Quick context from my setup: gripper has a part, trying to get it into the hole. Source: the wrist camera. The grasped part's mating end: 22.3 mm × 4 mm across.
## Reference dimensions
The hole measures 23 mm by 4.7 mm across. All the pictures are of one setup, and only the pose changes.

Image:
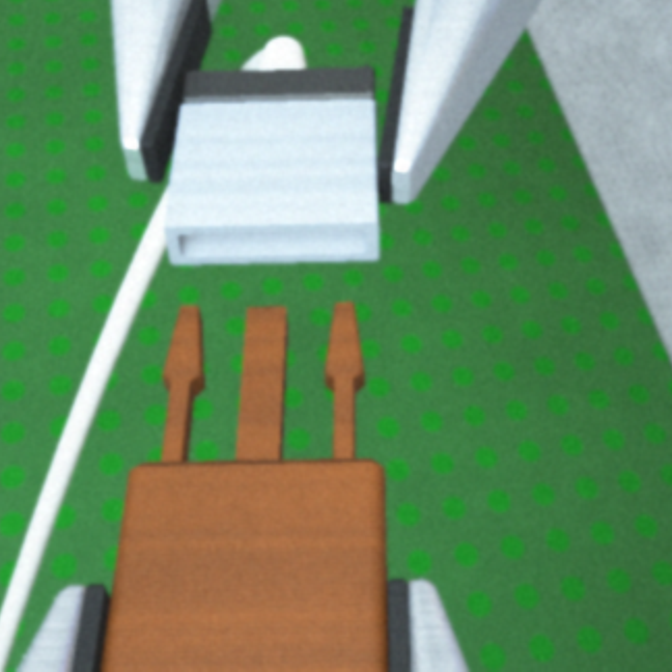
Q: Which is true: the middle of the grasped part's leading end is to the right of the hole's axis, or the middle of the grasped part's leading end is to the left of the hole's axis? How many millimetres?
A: 0.0 mm
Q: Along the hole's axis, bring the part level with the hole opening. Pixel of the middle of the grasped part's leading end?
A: [272, 243]

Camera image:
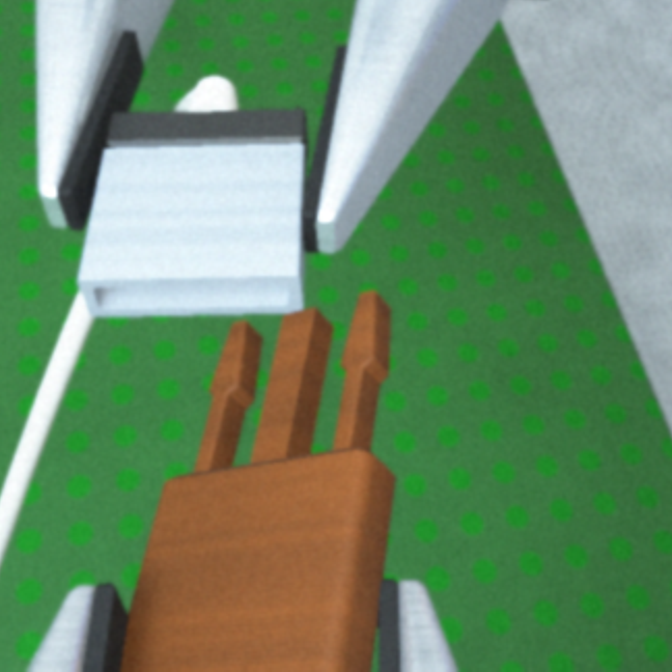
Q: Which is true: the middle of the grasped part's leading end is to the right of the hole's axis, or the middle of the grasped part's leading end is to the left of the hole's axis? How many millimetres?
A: Right, 13.9 mm
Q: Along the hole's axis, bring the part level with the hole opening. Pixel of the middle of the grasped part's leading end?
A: [310, 292]

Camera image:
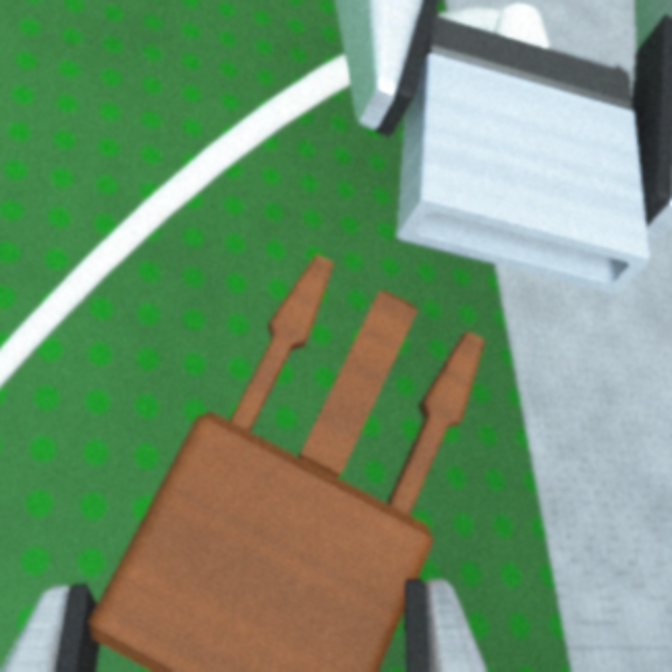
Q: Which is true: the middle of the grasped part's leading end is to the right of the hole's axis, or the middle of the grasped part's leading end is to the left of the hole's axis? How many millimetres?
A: Left, 13.3 mm
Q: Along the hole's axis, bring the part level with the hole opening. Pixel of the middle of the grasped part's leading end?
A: [399, 270]

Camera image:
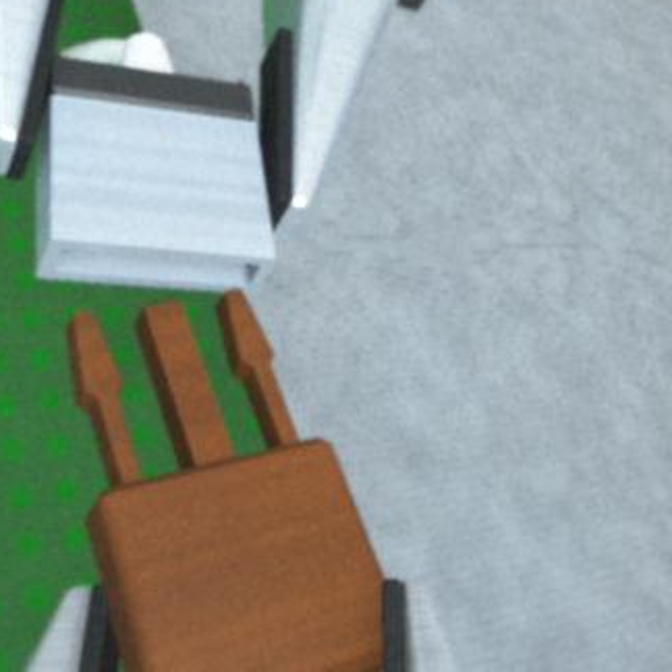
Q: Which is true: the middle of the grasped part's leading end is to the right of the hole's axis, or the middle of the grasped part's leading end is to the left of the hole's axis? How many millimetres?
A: Left, 0.6 mm
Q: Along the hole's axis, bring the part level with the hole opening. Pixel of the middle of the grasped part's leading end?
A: [153, 277]
